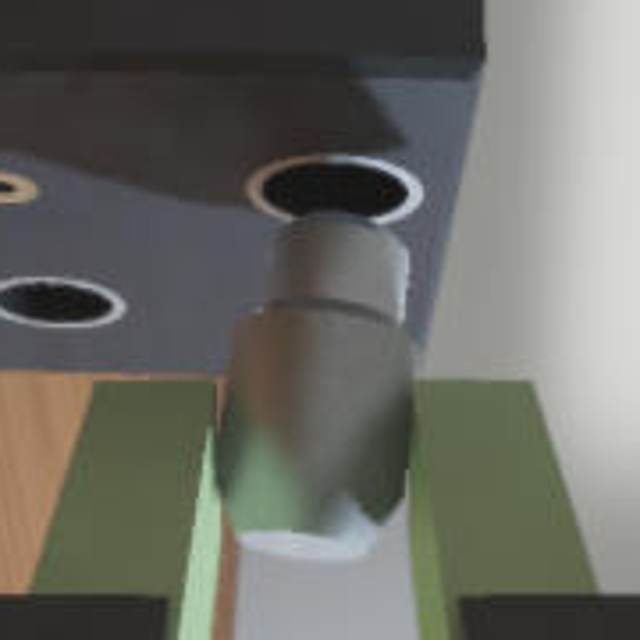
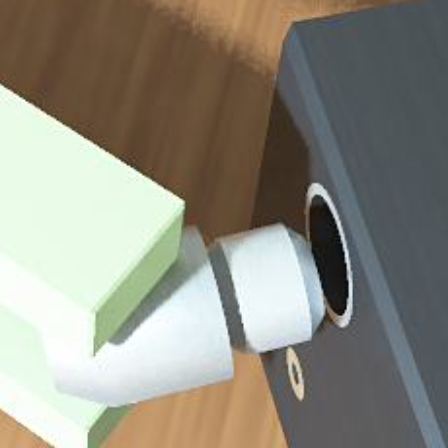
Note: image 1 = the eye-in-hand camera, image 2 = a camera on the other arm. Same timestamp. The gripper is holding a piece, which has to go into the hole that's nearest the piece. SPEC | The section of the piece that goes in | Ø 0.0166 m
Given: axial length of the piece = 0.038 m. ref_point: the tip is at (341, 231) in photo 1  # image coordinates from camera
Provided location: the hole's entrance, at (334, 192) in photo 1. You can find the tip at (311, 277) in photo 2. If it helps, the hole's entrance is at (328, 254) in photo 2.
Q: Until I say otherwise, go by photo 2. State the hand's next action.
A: Tilt the piece's back end 3 degrees up in the image and 5 degrees towards the camera, pivoting on its tip. Shift the piece 2.6 mm up in the image and 2.3 mm away from the camera. Then slide it straight in.
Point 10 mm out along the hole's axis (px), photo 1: (332, 272)
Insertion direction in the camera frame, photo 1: [0.03, -0.97, 0.25]
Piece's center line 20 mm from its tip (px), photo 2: (170, 311)
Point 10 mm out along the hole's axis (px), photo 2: (259, 268)
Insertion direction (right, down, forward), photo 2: [0.98, -0.19, 0.10]
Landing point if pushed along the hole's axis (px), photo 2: (336, 272)
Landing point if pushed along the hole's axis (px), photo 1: (341, 204)
